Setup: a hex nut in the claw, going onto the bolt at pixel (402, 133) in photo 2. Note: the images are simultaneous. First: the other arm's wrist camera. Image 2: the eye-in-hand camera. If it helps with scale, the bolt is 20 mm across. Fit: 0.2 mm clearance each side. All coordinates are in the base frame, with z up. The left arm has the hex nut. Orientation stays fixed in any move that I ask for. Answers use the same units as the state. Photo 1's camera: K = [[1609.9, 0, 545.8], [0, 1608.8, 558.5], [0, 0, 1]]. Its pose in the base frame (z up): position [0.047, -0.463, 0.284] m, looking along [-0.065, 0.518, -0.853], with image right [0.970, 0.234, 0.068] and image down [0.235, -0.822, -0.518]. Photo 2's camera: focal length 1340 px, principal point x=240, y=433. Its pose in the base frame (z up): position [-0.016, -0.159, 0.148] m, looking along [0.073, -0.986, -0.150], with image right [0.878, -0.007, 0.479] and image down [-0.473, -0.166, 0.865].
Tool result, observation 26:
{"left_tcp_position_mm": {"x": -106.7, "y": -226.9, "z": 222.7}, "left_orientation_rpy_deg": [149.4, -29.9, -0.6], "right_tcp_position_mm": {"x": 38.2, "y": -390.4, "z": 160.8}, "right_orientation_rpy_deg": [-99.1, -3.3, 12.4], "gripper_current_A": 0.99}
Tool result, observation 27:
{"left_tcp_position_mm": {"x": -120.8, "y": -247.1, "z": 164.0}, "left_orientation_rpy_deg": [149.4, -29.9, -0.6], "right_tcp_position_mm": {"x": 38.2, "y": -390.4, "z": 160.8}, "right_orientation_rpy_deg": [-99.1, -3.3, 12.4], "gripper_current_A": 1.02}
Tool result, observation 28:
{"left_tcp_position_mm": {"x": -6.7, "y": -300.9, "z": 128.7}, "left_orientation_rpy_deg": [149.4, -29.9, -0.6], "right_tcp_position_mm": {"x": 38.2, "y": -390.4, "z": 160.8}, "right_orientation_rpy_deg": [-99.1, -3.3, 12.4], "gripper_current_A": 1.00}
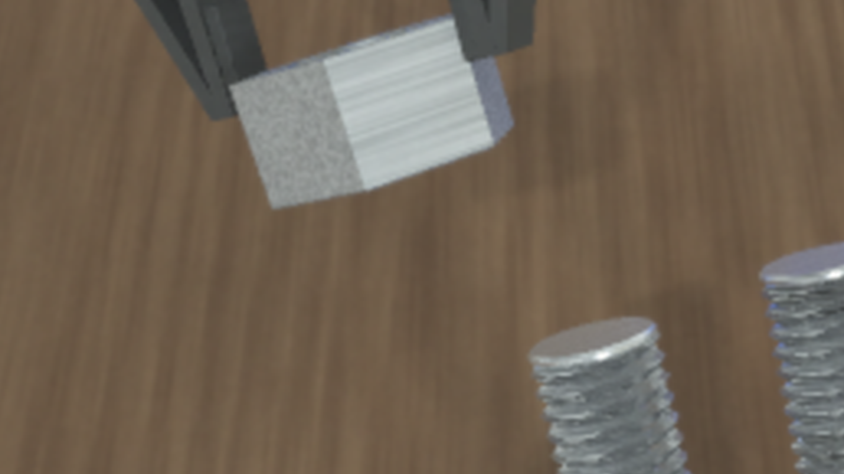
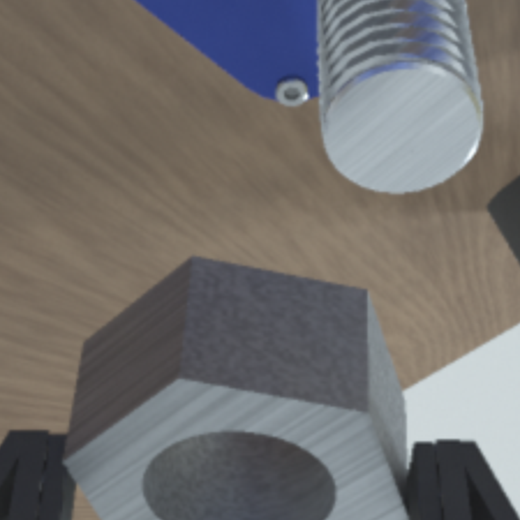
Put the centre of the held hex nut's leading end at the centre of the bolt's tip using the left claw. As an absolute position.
{"x": 24.5, "y": -307.8, "z": 110.7}

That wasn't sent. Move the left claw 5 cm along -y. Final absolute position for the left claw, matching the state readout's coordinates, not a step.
{"x": -6.7, "y": -350.9, "z": 128.7}
